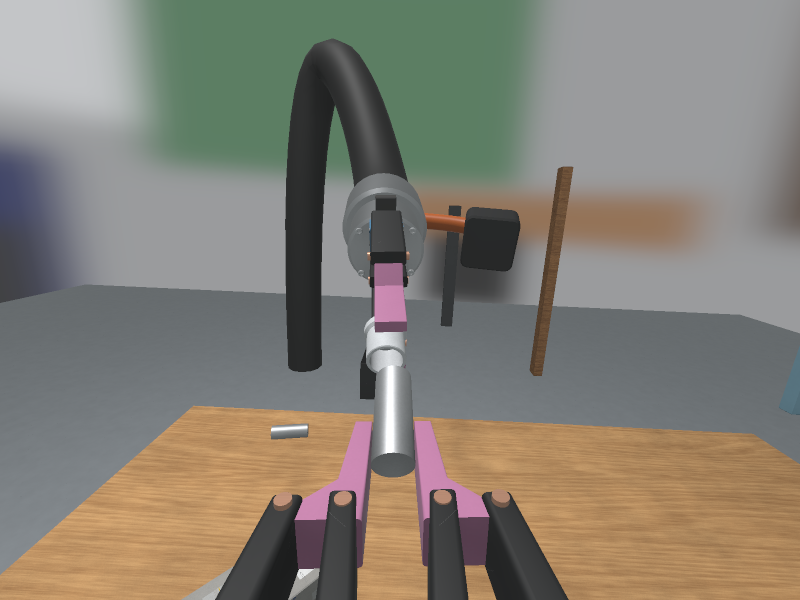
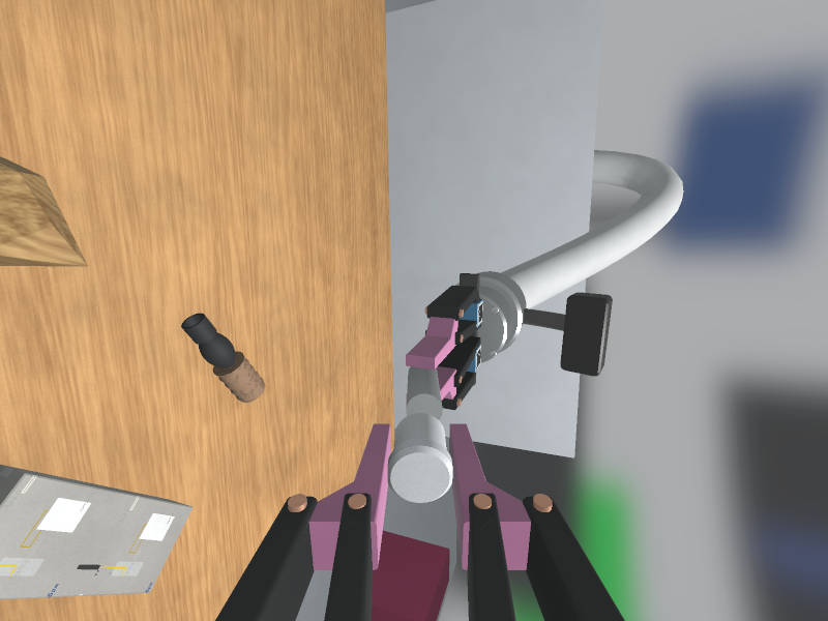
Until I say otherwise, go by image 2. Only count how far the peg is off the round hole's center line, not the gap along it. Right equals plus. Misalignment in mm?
1.8 mm
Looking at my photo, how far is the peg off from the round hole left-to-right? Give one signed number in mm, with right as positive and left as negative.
+1.8 mm
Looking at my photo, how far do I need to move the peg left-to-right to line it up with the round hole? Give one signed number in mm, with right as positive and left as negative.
-1.8 mm
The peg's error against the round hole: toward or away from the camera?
Toward
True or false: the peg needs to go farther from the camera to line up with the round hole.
True
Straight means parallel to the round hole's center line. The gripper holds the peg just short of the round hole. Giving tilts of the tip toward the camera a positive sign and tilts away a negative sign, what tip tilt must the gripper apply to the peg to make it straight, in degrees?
-2.5°
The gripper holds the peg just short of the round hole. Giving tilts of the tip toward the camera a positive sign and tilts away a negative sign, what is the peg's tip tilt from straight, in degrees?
+2.5°
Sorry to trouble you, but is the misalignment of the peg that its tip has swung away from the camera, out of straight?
No
